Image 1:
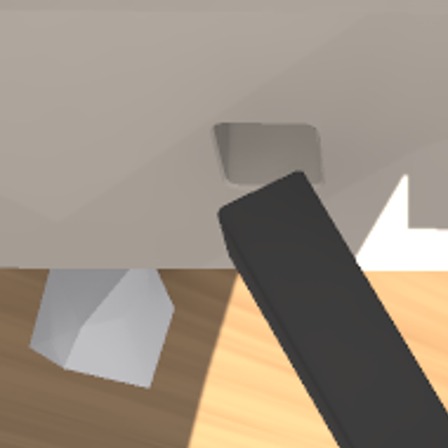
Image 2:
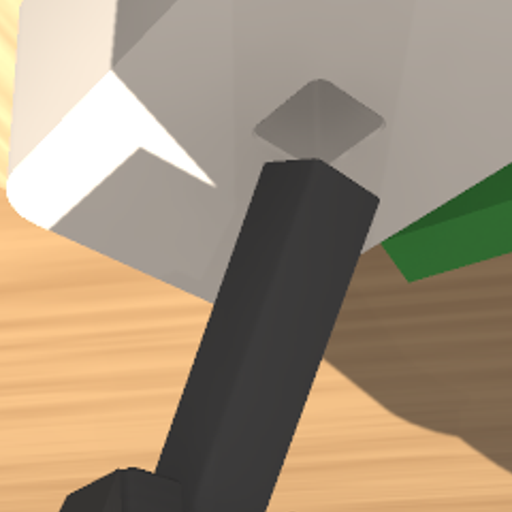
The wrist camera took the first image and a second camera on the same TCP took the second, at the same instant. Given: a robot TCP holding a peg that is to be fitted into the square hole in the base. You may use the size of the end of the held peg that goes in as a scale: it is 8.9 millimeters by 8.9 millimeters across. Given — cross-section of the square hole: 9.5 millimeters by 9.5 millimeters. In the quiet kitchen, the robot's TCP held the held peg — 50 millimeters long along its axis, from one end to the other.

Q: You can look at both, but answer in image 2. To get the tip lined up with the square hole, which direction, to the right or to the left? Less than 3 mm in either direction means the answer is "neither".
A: neither

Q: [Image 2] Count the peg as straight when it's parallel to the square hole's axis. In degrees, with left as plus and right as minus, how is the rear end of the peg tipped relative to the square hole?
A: +22°

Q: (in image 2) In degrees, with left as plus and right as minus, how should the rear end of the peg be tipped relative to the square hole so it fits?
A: -22°

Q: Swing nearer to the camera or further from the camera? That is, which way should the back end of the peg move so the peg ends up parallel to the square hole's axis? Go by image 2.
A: Nearer

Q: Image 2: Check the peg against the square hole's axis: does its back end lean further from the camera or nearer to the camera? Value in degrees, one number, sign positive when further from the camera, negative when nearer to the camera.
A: 20

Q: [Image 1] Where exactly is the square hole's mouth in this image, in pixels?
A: (269, 157)

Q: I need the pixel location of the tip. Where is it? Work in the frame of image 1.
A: (264, 214)

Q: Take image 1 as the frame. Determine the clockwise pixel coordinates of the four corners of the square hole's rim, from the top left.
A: (211, 125), (315, 125), (322, 187), (227, 187)

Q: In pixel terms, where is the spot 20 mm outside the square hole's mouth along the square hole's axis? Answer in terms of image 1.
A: (262, 349)

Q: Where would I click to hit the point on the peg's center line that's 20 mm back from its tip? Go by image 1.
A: (367, 388)

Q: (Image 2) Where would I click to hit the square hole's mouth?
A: (318, 129)

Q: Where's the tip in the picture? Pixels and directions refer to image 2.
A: (321, 180)

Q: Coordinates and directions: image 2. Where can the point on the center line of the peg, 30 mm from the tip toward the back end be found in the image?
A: (215, 476)

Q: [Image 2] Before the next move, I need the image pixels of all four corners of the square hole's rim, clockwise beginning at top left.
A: (250, 133), (318, 77), (387, 124), (318, 174)

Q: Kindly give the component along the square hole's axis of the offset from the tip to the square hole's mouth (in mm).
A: 6.1 mm

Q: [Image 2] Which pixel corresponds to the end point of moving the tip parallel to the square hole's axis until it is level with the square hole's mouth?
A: (320, 127)

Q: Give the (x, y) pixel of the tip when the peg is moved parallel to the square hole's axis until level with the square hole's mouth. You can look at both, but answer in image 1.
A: (266, 157)
